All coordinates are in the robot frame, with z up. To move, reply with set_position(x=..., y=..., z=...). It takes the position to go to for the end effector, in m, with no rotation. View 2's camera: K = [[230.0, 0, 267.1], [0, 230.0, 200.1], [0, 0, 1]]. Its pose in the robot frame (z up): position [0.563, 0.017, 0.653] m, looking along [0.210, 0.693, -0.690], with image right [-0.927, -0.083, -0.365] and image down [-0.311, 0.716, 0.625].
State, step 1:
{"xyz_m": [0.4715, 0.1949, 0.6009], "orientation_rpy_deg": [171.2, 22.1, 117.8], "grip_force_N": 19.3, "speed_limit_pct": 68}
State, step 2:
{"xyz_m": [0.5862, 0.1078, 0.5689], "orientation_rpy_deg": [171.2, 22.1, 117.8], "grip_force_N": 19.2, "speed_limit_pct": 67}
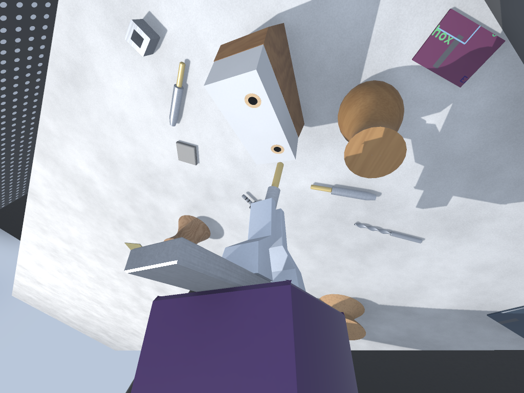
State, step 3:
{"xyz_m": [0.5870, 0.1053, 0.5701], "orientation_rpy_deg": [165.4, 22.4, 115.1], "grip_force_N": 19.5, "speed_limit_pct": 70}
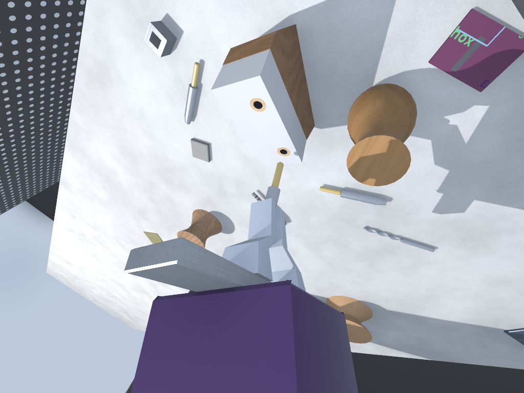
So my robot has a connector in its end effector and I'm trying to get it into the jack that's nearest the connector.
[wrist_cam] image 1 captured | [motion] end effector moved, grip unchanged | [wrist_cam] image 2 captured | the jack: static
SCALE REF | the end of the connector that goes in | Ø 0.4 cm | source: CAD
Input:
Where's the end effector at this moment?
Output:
[0.5870, 0.1053, 0.5701]
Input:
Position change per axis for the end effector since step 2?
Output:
[0.0008, -0.0025, 0.0012]
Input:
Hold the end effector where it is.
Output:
set_position(x=0.5870, y=0.1053, z=0.5701)
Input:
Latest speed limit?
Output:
70%
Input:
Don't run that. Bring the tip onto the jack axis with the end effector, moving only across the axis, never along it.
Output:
set_position(x=0.5870, y=0.1053, z=0.5701)
